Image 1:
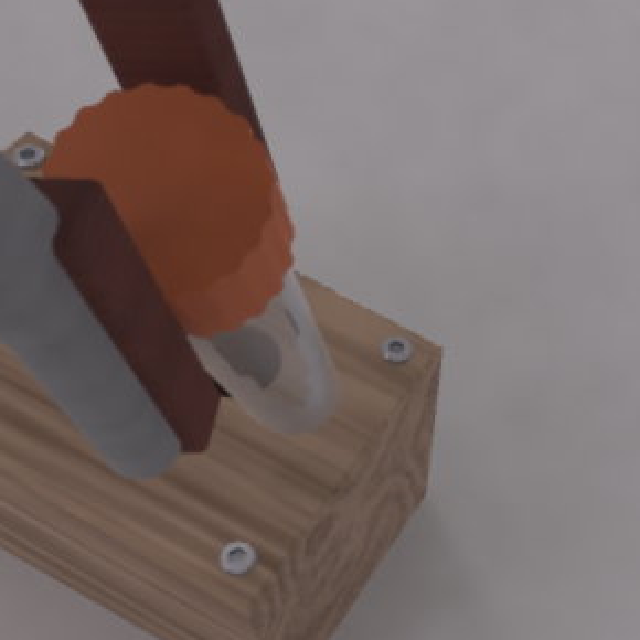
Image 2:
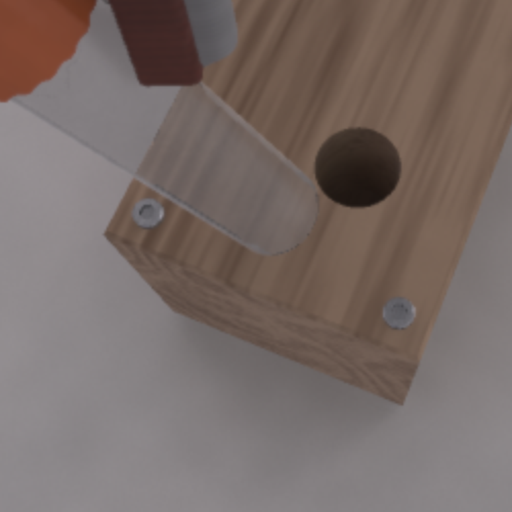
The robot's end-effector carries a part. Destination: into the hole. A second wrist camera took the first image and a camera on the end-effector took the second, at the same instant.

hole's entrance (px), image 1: (235, 359)
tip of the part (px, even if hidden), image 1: (292, 390)
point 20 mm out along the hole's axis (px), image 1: (216, 274)
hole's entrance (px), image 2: (357, 167)
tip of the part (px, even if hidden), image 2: (279, 213)
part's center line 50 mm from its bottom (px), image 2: (39, 33)
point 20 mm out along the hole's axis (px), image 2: (357, 110)
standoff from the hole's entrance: 12 mm
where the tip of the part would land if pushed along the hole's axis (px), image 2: (285, 238)
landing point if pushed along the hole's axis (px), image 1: (298, 432)
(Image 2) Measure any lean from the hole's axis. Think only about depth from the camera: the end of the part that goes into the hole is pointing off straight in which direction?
Toward the camera
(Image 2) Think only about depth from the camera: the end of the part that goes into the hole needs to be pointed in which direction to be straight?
Away from the camera
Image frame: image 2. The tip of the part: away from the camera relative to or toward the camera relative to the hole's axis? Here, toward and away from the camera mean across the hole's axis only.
toward
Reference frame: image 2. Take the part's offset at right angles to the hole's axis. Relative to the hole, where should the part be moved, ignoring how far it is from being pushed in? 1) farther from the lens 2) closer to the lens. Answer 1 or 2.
1
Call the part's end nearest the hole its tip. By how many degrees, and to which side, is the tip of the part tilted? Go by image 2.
20° to the right
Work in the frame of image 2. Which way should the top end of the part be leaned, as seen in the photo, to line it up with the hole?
Right
